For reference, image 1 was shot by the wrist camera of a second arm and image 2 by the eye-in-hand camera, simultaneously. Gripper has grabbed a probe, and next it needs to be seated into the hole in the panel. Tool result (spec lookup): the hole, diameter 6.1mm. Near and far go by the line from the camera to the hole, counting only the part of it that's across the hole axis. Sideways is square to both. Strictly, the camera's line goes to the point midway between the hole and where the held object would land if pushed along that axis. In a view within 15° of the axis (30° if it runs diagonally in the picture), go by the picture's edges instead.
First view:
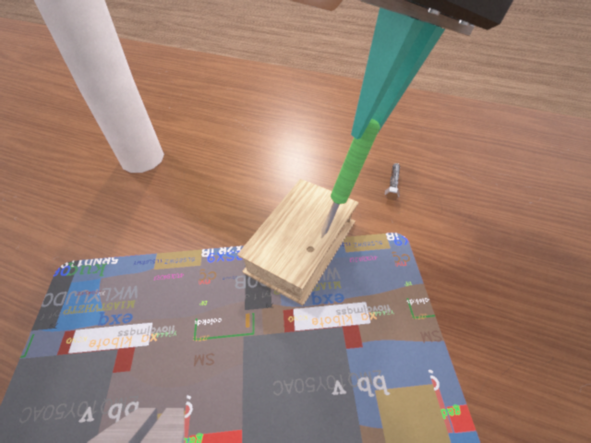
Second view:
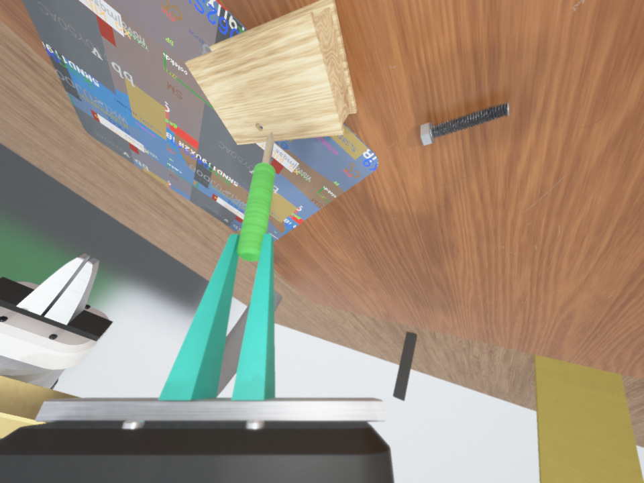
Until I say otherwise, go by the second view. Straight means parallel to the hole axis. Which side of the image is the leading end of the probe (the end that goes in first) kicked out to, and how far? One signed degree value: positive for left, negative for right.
16°
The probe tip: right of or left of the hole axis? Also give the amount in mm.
8 mm right
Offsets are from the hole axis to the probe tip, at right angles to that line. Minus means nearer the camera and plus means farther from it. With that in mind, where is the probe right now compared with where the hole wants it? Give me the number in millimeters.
-9 mm
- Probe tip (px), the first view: (321, 238)
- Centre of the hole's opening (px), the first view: (310, 249)
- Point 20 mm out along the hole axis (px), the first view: (310, 234)
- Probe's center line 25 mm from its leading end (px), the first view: (331, 213)
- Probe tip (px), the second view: (271, 132)
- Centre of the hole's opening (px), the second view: (259, 127)
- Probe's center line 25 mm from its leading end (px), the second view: (267, 155)
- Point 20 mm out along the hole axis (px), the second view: (244, 143)
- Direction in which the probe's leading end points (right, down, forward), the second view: [0.00, -0.85, 0.52]
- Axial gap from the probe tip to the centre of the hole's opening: 3 mm
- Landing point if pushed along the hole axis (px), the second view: (273, 129)
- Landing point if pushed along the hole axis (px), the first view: (321, 240)
